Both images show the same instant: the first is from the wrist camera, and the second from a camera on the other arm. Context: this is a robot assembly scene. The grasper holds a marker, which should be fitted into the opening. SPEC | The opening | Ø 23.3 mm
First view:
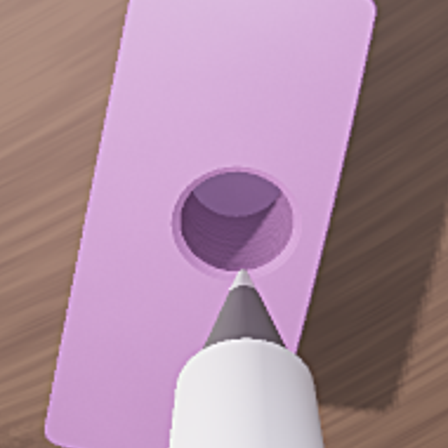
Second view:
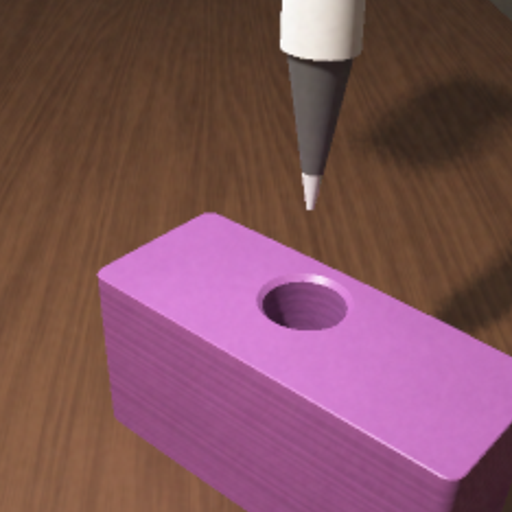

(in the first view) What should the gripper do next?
It's lined up and straight, so guide it straight in.
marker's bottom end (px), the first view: (243, 274)
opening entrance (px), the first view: (236, 225)
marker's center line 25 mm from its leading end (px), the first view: (244, 336)
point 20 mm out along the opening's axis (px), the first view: (236, 262)
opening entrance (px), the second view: (305, 300)
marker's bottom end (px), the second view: (310, 208)
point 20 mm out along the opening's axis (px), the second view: (309, 238)
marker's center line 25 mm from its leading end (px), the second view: (316, 118)
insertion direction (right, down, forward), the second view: [-0.03, 0.75, 0.66]
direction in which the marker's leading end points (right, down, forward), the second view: [-0.03, 0.75, 0.66]
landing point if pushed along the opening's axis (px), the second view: (304, 297)
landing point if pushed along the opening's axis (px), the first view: (242, 221)
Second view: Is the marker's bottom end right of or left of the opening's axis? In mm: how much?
0.4 mm left
